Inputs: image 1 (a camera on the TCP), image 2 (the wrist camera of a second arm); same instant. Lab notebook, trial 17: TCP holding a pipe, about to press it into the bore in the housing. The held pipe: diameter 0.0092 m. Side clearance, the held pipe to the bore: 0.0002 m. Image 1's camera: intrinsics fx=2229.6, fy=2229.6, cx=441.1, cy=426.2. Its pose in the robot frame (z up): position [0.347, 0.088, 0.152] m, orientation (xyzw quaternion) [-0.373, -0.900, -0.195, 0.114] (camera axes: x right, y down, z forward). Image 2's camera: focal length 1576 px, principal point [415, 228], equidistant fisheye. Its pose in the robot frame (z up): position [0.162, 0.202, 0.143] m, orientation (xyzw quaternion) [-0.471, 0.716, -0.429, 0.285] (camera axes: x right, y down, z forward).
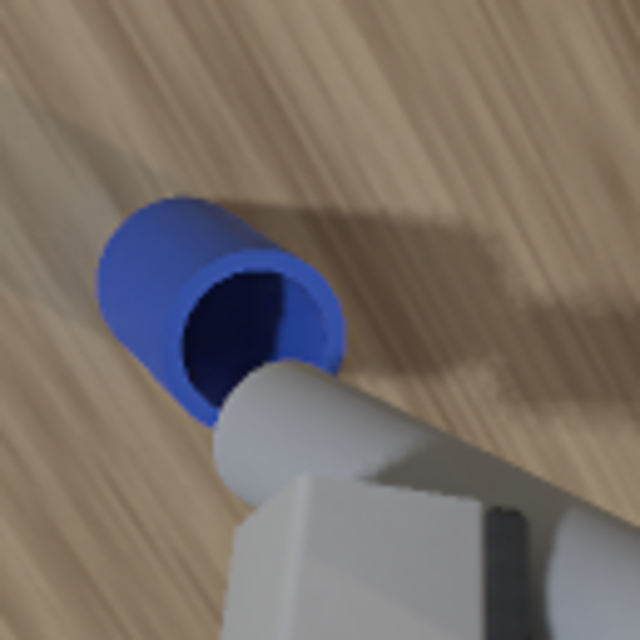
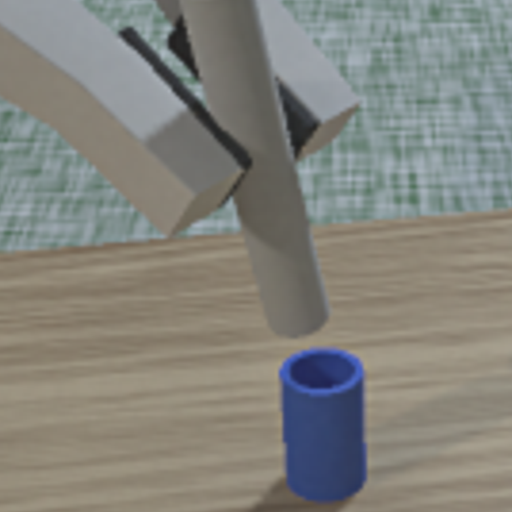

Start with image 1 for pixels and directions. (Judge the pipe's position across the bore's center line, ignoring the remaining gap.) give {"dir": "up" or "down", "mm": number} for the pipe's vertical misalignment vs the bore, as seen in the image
{"dir": "down", "mm": 4}

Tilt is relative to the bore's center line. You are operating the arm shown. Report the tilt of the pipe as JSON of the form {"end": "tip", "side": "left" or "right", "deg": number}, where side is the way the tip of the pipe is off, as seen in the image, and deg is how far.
{"end": "tip", "side": "left", "deg": 15}

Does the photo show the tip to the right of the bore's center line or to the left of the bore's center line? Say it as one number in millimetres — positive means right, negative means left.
-1

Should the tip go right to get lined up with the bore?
Yes

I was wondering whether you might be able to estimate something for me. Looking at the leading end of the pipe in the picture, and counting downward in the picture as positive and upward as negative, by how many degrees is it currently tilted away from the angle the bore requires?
-3°

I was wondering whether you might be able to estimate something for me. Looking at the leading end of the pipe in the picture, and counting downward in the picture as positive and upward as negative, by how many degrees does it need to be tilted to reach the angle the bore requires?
+3°
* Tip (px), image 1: [279, 433]
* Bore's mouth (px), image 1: [254, 343]
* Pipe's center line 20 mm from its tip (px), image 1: [472, 539]
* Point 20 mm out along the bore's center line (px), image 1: [353, 427]
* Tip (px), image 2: [298, 314]
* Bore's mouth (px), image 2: [321, 370]
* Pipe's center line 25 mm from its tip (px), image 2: [263, 179]
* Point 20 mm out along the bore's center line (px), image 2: [316, 248]
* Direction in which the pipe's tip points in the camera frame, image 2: [0.14, 0.75, 0.65]
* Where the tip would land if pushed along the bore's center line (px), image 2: [300, 363]
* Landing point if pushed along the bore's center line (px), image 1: [243, 399]
